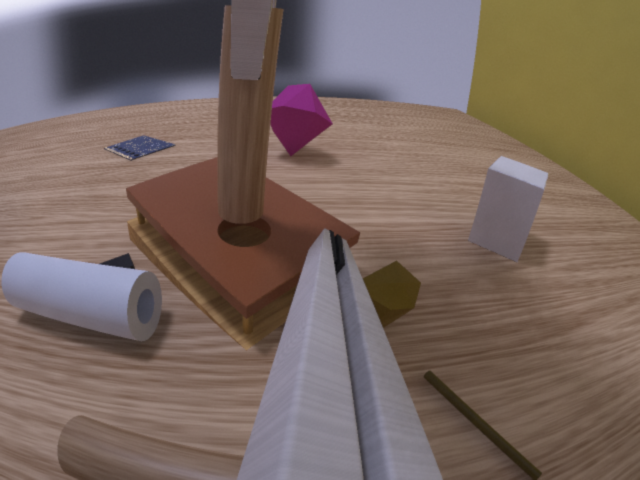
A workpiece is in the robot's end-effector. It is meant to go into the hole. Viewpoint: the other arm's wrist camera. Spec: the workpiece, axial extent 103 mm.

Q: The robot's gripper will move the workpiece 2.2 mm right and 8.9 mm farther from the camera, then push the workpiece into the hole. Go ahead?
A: Not yet. That move goes the wrong way. Shift the workpiece 2.2 mm right and 8.9 mm closer to the camera. Then push it straight in.
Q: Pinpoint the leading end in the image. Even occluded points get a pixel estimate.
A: (240, 210)
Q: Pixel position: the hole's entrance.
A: (244, 229)
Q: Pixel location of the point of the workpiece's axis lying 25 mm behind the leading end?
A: (241, 168)
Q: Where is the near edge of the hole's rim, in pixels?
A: (244, 247)
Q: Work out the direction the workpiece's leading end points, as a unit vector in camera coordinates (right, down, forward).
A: [-0.15, 0.79, 0.60]
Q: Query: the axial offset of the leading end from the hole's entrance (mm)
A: 6.4
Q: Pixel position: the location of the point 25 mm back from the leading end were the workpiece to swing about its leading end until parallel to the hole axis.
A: (241, 168)
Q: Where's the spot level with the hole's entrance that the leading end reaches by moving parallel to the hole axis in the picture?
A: (240, 219)
